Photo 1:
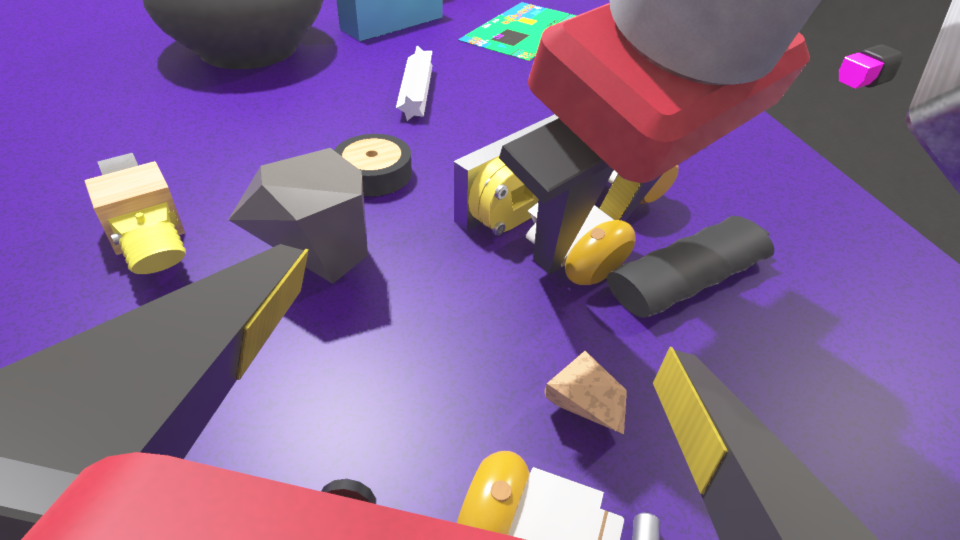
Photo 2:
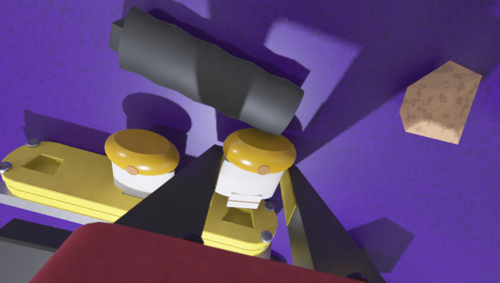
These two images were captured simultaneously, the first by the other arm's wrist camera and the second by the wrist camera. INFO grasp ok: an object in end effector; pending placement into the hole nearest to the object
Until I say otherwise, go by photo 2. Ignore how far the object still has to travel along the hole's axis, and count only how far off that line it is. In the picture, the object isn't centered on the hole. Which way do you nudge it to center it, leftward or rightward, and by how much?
Rightward, 2.1 mm
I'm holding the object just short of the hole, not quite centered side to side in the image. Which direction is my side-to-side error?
Leftward.
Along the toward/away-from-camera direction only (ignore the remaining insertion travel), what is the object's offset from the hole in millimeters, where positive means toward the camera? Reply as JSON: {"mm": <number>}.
{"mm": -2.3}
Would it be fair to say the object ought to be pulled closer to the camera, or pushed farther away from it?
pulled
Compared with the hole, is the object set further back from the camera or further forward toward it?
Further back
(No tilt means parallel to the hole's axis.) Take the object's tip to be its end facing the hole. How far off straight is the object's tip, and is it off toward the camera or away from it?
4.2°, toward the camera
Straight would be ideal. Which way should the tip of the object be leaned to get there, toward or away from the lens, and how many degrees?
Away from the lens, 4.2°
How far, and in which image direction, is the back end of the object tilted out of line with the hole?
2.2° to the right
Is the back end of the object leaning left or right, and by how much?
Right, 2.2°
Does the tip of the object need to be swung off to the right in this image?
Yes.
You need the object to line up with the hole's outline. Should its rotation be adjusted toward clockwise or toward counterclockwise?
It should be adjusted toward clockwise.
